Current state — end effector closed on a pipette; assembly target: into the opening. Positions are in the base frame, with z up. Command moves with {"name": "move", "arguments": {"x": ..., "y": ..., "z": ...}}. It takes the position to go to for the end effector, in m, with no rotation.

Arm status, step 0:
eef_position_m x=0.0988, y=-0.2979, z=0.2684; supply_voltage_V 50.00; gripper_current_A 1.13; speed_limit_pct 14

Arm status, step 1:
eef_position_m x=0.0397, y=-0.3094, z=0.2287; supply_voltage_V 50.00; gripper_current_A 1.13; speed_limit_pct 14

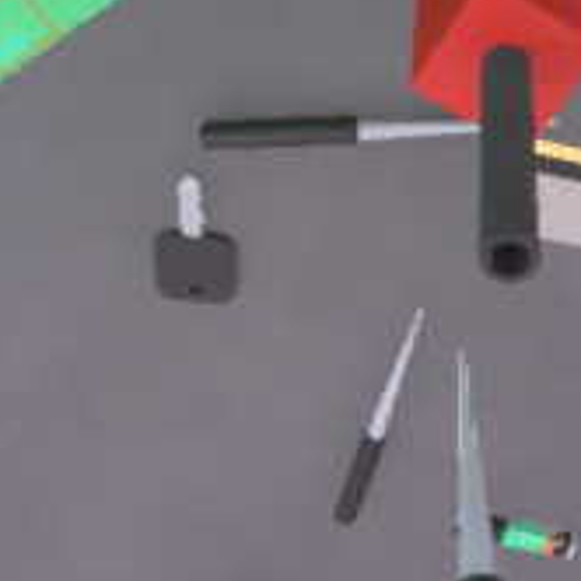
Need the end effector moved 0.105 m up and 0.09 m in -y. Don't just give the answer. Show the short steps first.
Now at x=0.0397, y=-0.3094, z=0.2287
Move by x=0.0000, y=-0.0900, z=0.1050
x: 0.0397 + 0.0000 = 0.0397
y: -0.3094 - 0.0900 = -0.3994
z: 0.2287 + 0.1050 = 0.3337
So: {"name": "move", "arguments": {"x": 0.0397, "y": -0.3994, "z": 0.3337}}

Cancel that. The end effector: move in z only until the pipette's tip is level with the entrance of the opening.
{"name": "move", "arguments": {"x": 0.0397, "y": -0.3094, "z": 0.2239}}
